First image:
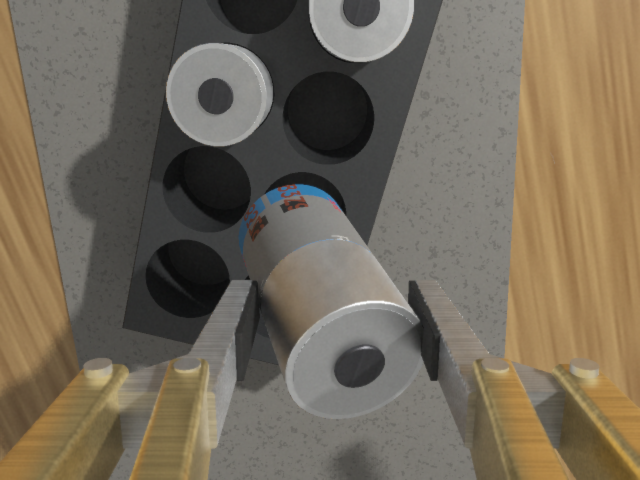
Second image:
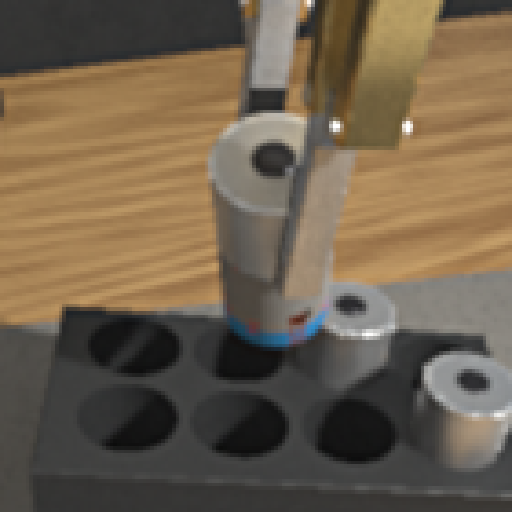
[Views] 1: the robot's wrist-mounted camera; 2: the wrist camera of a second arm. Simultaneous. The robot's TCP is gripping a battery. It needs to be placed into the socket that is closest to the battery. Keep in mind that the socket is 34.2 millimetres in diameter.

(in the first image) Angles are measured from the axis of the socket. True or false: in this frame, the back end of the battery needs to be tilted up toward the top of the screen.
True
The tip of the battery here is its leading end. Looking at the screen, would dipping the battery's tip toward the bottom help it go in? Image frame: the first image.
Yes
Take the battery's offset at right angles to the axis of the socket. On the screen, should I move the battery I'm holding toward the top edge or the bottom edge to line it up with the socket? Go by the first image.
bottom
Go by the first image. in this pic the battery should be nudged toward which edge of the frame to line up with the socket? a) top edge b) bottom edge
b
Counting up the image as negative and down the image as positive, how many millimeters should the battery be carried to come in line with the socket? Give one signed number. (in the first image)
+8 mm
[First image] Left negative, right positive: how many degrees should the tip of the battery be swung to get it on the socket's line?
17°
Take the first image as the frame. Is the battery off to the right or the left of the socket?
It's off to the left.
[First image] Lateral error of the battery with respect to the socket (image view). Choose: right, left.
Left
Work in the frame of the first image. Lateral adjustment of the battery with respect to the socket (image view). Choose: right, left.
Right
